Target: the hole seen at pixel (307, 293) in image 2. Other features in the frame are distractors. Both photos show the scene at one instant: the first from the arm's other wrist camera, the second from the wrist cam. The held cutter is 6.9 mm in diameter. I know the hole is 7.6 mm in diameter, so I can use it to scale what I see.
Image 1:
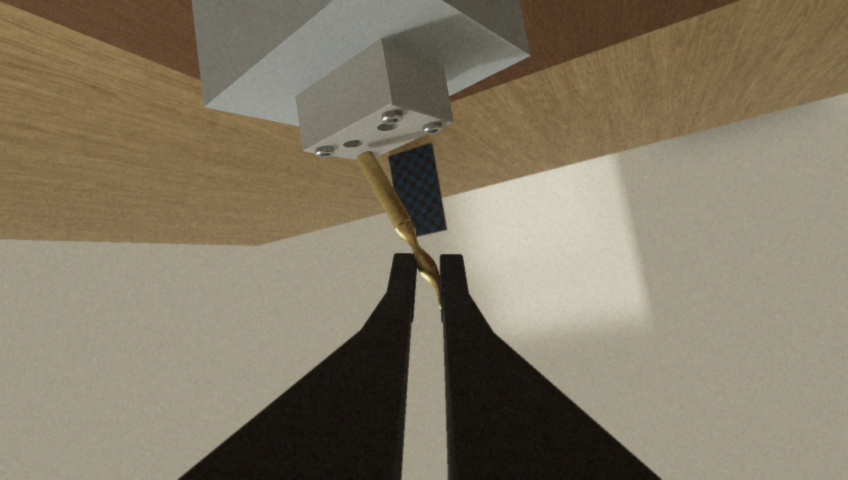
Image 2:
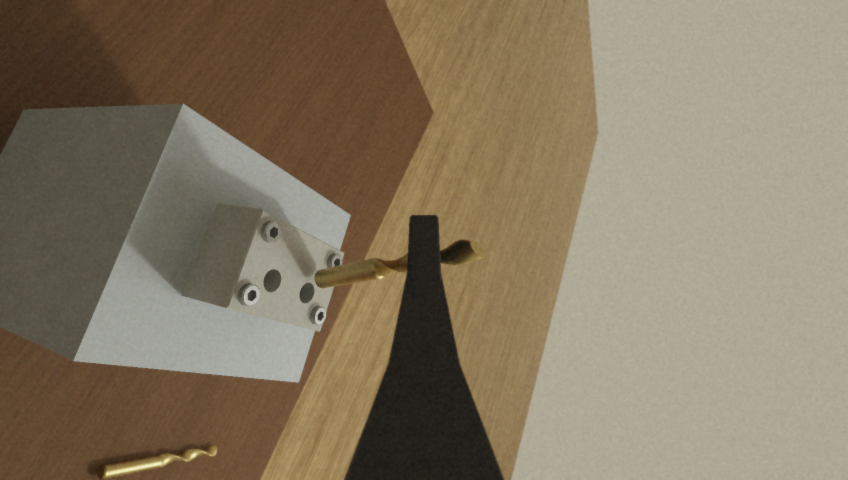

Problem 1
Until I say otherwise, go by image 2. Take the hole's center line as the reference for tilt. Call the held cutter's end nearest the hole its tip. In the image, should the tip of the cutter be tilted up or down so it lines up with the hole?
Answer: up
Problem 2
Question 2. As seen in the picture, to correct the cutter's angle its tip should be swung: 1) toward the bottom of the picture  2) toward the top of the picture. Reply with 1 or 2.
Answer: 2
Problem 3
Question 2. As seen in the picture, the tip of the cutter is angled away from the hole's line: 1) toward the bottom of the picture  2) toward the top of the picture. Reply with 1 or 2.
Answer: 1
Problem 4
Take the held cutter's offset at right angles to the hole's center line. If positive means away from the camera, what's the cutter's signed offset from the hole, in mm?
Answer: +2.2 mm
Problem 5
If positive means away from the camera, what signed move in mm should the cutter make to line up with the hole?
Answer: -2.2 mm
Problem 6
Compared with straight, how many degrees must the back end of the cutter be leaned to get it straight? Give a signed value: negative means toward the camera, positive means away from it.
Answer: +15°
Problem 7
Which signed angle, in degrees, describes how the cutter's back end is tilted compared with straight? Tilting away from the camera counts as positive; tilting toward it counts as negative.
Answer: -15°
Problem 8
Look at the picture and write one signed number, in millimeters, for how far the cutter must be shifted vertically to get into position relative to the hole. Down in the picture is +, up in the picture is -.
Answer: +5.9 mm
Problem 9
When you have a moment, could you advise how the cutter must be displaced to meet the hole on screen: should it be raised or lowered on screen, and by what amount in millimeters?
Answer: Lowered, 5.9 mm
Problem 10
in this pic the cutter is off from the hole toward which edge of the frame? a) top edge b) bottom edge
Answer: a
